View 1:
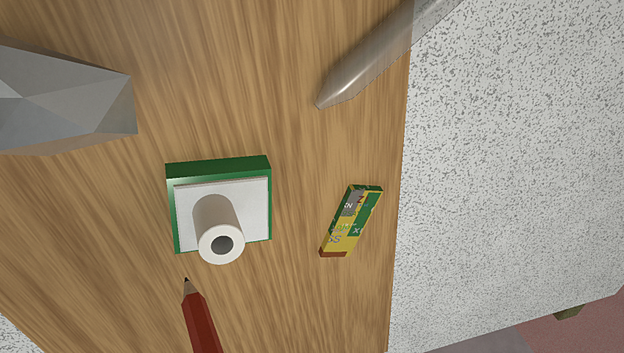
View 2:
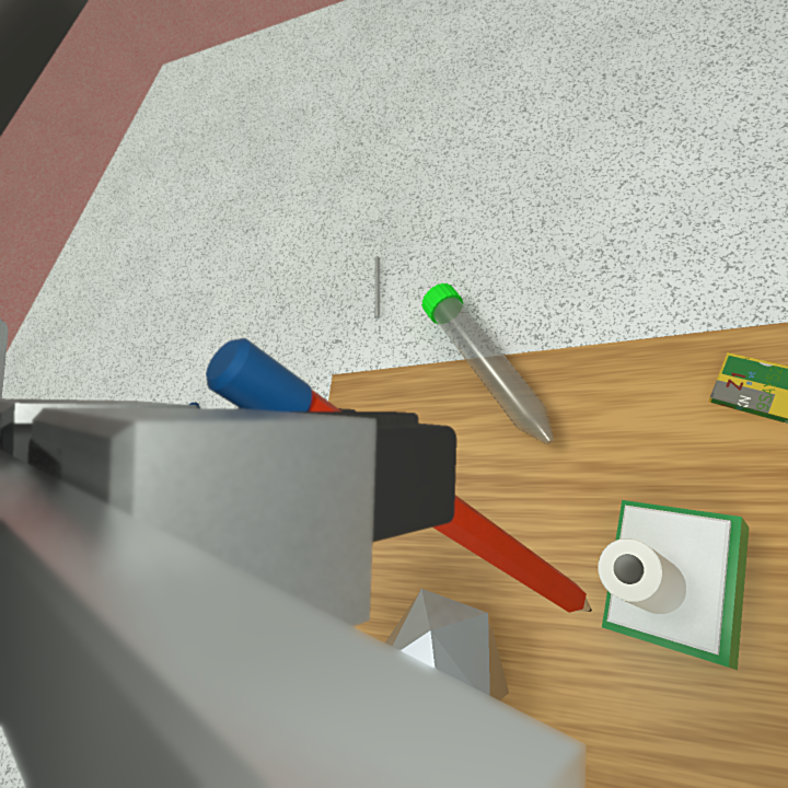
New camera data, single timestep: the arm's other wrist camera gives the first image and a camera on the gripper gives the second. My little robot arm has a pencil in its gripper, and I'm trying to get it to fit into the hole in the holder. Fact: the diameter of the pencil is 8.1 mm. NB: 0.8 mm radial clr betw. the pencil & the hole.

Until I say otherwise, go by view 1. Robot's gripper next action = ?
Tilt the pencil's back end 6° left, pivoting on its leading end. Shift the pencil 15.9 mm right and 3.2 mm farther from the camera. Then guide it straight in.
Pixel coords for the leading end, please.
(185, 278)
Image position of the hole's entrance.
(222, 245)
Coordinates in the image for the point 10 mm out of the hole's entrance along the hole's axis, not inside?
(225, 258)
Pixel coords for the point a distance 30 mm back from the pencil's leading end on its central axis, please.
(202, 333)
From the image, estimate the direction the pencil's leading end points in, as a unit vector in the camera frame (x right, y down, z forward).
[-0.43, -0.38, 0.82]
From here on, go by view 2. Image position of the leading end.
(590, 610)
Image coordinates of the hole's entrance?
(628, 568)
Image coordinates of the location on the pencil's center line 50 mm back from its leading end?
(514, 558)
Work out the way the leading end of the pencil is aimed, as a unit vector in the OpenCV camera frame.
[0.59, 0.50, 0.63]
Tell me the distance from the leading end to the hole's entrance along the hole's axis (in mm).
21.1 mm
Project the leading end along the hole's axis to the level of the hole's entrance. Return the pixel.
(615, 619)
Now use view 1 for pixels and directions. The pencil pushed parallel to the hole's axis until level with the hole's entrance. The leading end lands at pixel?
(182, 247)
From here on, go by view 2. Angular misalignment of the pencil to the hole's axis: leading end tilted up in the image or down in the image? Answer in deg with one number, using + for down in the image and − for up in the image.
6
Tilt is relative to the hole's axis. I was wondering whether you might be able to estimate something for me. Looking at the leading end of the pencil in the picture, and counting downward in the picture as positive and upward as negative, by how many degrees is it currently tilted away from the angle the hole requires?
+6°
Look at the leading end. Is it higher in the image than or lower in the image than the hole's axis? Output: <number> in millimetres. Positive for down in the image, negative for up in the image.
16.2
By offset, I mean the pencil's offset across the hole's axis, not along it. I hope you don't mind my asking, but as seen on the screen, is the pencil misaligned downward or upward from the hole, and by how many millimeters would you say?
Downward, 16.2 mm
